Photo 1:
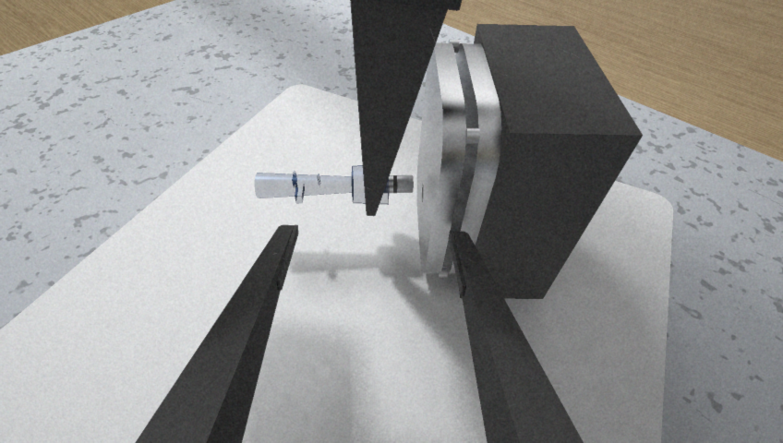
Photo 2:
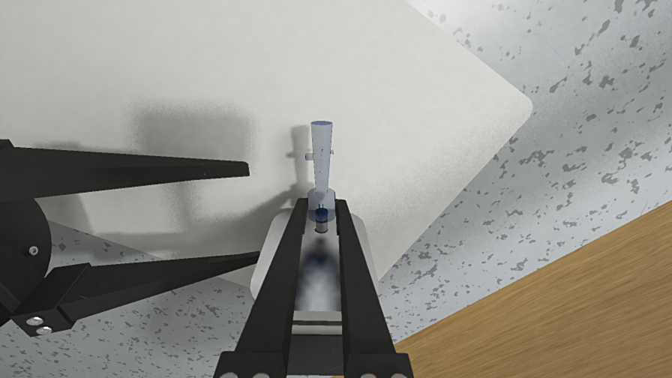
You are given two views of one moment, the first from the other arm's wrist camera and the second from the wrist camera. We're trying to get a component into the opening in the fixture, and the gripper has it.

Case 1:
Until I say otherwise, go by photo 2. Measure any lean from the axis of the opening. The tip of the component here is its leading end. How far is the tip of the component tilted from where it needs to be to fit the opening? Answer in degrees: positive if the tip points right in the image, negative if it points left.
+2°
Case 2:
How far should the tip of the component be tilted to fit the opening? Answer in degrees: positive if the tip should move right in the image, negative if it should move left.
-2°
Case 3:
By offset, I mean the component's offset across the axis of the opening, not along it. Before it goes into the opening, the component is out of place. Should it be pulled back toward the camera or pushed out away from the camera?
Pushed out
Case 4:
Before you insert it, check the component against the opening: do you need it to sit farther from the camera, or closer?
Farther
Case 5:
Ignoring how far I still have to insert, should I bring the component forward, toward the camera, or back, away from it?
I should bring it back.
